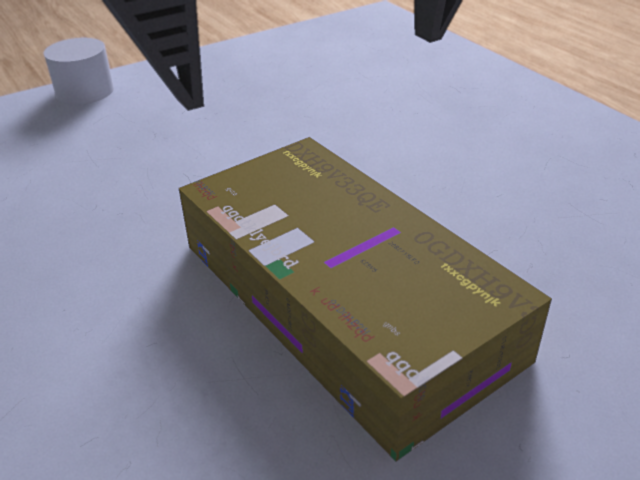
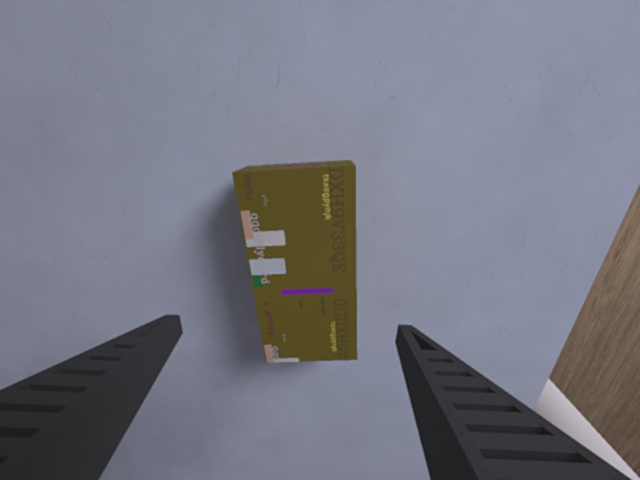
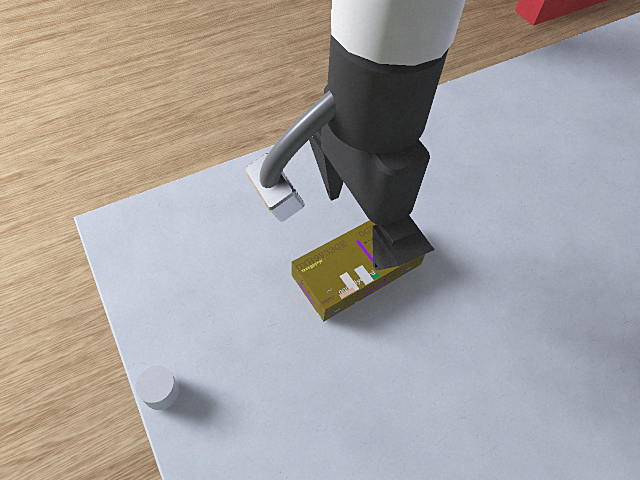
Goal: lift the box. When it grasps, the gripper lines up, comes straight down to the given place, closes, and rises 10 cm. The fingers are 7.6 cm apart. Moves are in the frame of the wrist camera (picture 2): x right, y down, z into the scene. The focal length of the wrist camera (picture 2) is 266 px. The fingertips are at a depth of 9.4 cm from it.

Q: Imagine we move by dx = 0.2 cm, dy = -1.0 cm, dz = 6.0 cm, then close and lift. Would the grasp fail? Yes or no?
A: No

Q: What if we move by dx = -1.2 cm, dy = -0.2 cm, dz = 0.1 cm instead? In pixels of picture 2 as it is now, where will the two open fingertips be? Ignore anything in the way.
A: (148, 316) and (362, 326)
